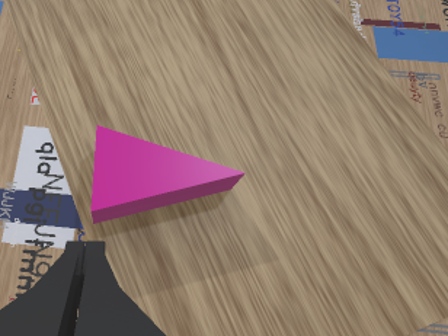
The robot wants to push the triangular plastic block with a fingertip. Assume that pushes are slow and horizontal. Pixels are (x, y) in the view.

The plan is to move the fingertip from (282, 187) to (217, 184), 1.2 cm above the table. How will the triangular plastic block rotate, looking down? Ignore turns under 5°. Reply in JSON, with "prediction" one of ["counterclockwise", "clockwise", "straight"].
{"prediction": "straight"}
